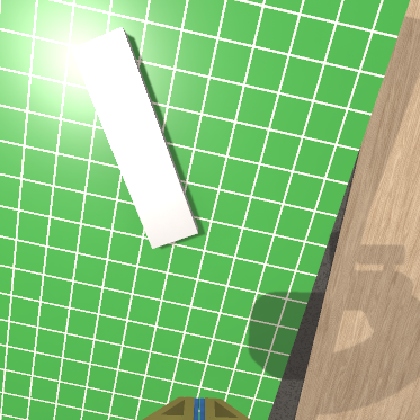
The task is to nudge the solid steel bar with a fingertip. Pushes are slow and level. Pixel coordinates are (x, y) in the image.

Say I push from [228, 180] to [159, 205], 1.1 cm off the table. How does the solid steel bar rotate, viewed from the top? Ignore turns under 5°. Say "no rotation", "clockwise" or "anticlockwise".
clockwise
